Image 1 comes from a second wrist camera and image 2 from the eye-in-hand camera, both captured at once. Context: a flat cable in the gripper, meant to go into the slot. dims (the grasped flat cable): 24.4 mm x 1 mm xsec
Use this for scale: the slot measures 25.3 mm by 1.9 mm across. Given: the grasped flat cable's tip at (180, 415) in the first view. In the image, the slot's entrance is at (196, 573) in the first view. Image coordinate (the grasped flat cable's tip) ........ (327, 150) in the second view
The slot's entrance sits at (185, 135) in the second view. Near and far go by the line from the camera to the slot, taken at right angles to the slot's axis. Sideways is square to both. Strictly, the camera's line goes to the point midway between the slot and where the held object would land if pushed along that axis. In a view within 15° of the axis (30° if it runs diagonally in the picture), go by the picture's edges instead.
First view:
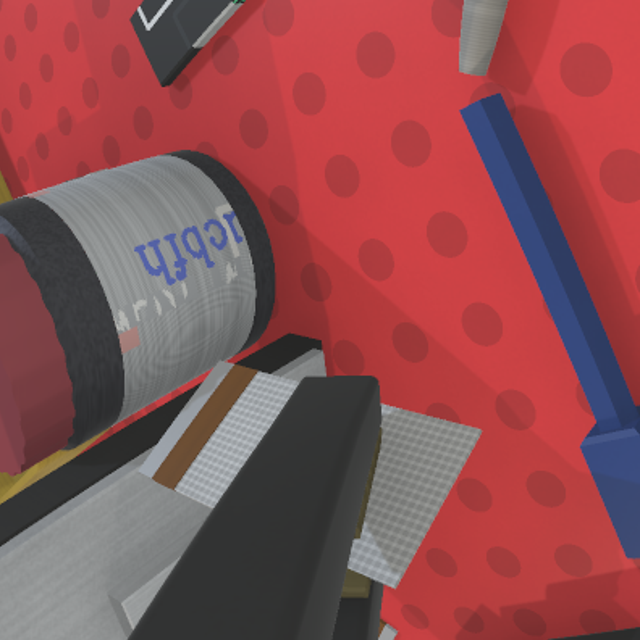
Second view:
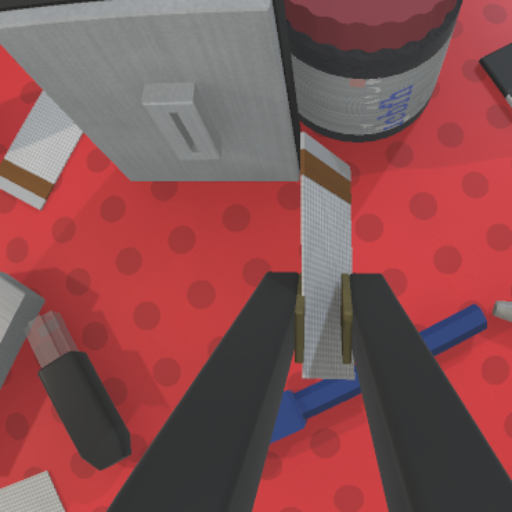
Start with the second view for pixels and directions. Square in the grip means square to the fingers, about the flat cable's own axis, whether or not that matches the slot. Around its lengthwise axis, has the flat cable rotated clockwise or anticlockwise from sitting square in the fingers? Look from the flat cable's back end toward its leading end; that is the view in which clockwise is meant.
Anticlockwise
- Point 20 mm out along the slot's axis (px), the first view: (271, 613)
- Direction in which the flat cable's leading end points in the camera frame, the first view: [-0.87, -0.19, 0.46]
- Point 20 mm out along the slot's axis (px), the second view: (177, 217)
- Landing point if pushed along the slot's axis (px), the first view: (172, 412)
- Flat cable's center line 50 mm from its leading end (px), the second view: (330, 366)
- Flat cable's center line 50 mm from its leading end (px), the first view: (422, 500)
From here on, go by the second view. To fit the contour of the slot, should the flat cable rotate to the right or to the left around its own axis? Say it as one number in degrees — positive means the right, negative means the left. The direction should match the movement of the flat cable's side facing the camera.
26
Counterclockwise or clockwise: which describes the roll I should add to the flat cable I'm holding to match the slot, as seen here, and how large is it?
Clockwise, 26°.
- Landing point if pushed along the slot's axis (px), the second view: (327, 142)
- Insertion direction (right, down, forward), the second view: [0.02, -0.97, 0.24]
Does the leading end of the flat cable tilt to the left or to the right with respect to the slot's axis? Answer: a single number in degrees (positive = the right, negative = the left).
-1
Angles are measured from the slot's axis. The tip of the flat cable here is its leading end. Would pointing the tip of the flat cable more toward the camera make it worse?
No
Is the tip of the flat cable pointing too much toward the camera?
No
